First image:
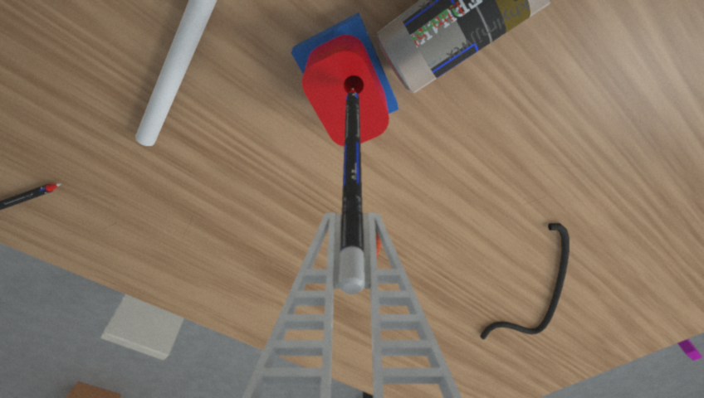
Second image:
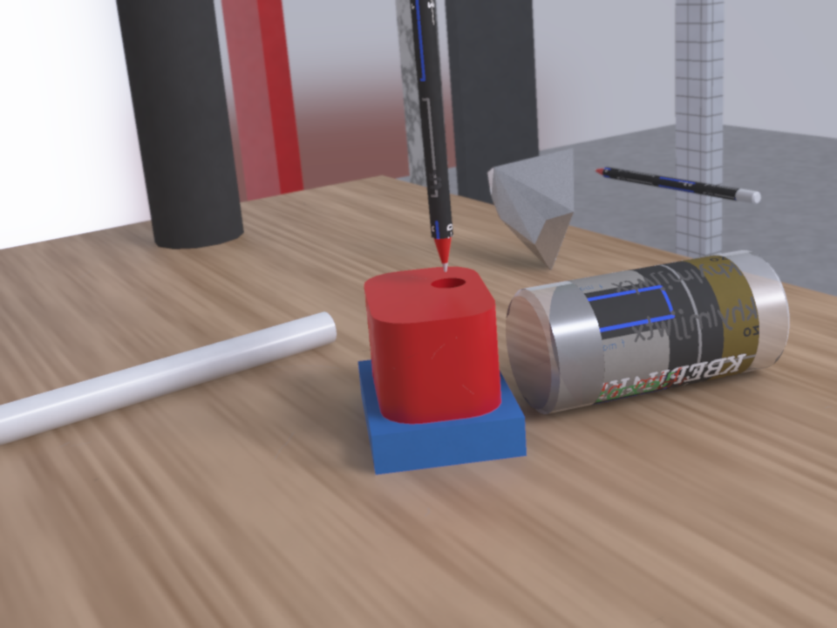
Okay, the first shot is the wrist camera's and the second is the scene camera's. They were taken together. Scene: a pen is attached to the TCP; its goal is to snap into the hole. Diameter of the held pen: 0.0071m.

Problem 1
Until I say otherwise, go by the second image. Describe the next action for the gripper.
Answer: It's lined up and straight, so guide it straight in.
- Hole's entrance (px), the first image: [353, 85]
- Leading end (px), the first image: [352, 88]
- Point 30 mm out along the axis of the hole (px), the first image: [353, 108]
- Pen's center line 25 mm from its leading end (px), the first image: [352, 109]
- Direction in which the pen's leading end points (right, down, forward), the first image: [0.00, -0.64, 0.77]
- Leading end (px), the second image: [445, 271]
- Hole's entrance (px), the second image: [448, 283]
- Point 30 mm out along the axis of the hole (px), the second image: [441, 192]
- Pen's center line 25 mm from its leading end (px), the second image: [438, 196]
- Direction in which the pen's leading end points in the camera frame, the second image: [0.09, 0.94, 0.34]
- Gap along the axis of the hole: 4.0 mm
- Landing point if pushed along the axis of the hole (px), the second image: [446, 283]
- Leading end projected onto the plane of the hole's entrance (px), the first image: [352, 86]
